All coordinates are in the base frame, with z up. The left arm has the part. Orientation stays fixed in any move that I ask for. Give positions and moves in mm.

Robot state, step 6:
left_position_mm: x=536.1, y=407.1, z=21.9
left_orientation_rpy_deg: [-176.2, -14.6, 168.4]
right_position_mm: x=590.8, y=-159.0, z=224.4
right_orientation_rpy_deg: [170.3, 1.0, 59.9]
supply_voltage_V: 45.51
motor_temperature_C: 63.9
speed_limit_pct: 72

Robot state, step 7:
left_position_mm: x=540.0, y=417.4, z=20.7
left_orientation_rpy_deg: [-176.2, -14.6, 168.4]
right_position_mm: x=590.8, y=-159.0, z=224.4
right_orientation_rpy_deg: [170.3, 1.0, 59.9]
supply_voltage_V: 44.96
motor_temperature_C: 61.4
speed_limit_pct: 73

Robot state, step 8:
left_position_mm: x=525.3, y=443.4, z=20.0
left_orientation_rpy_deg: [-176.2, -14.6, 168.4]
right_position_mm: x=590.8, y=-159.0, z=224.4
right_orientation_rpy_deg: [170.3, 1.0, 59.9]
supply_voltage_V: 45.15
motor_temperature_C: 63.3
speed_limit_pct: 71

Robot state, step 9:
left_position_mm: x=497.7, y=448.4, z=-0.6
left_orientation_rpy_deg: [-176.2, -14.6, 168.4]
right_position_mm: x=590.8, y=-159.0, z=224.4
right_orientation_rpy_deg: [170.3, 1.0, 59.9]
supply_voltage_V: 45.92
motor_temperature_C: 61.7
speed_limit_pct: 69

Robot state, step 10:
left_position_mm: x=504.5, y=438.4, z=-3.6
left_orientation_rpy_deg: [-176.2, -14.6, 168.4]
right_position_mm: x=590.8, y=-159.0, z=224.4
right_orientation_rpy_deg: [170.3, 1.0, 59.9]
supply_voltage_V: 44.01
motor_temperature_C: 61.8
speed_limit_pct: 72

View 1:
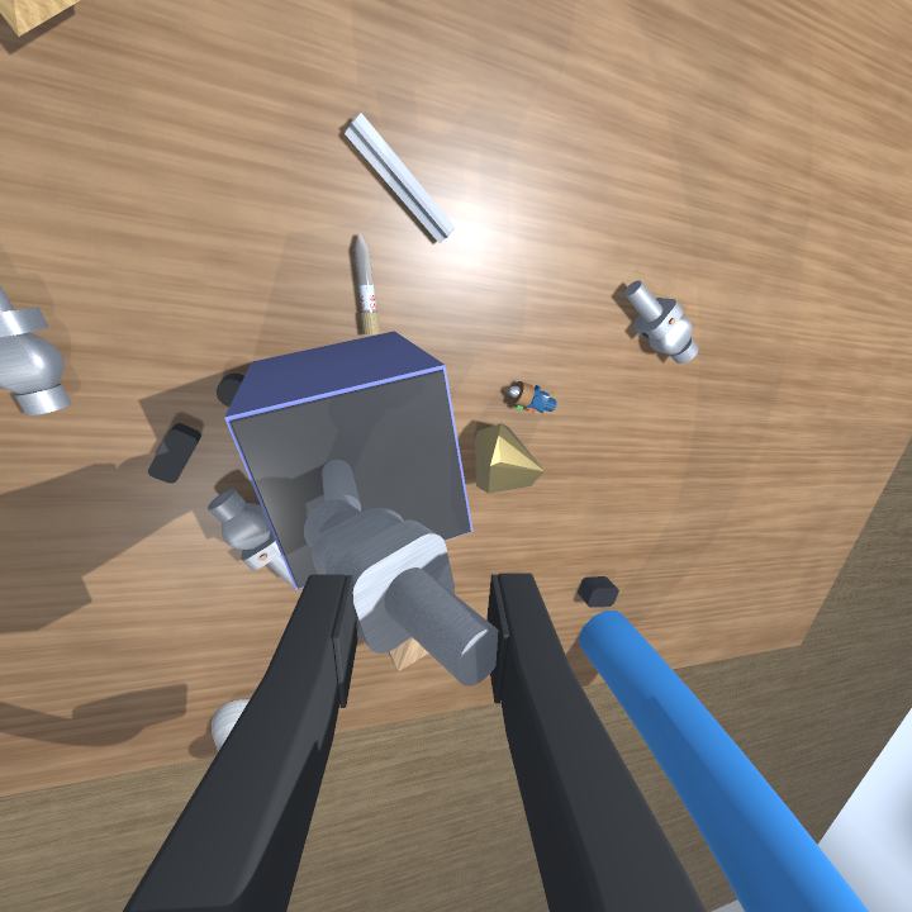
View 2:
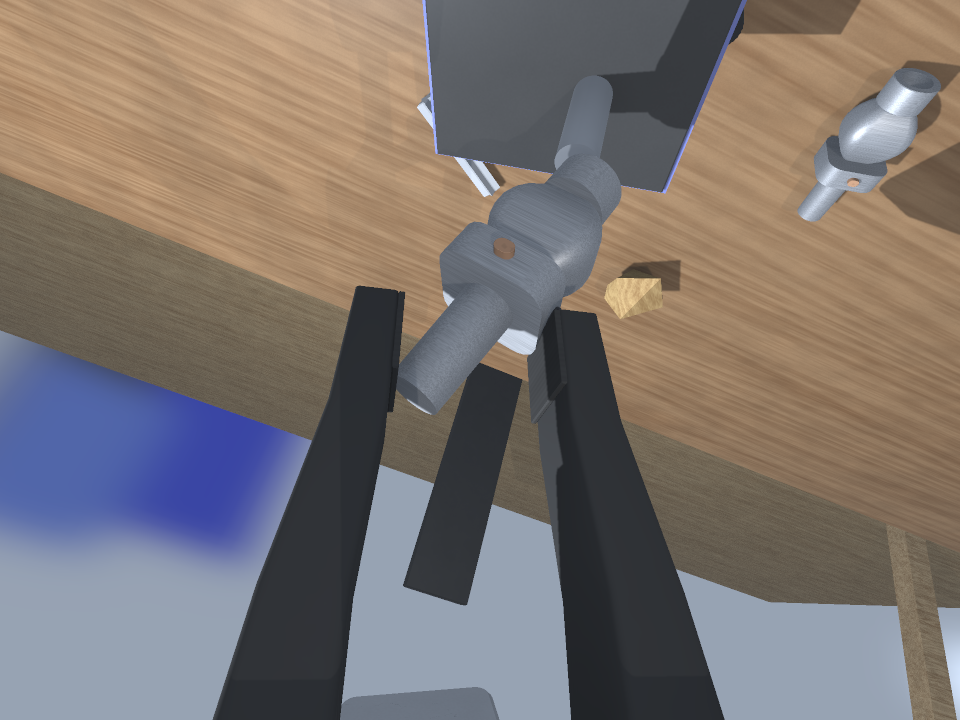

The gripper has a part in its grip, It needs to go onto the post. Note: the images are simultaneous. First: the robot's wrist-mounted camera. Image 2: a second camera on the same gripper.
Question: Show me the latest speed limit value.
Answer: 72%
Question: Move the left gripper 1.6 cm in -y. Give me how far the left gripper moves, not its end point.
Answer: x=0.0, y=-16.0, z=0.0
